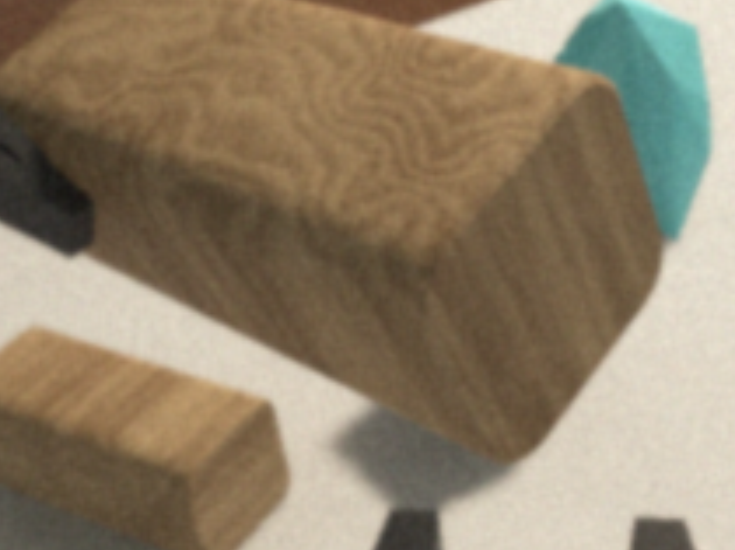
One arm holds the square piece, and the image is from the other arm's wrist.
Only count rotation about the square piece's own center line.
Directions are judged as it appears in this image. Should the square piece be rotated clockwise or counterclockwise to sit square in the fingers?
Clockwise
